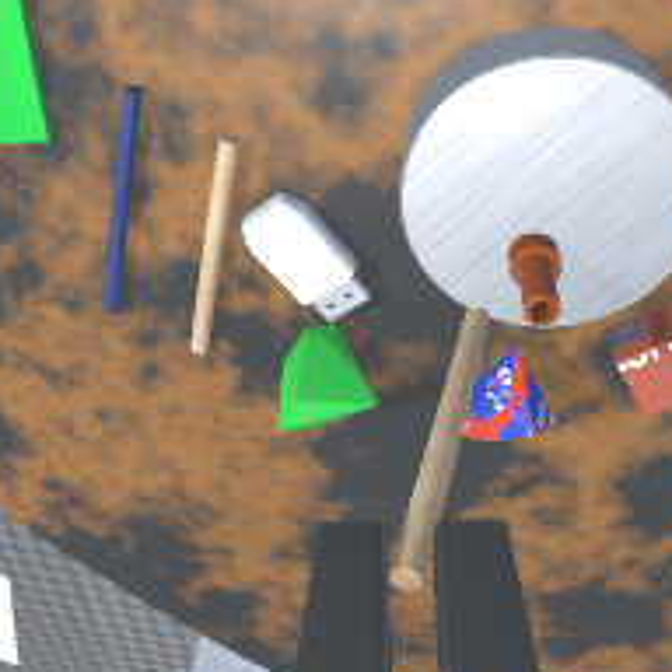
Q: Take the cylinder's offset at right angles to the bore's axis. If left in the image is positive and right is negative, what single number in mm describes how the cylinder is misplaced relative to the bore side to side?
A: +14 mm

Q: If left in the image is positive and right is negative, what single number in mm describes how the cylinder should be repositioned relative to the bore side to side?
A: -14 mm

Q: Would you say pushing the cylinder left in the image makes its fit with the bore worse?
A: Yes

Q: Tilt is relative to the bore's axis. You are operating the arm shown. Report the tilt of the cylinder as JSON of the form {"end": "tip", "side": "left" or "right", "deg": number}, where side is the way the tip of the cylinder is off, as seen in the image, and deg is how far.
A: {"end": "tip", "side": "right", "deg": 10}

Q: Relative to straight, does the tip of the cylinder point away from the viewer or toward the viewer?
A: away

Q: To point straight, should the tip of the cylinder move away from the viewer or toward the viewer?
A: toward
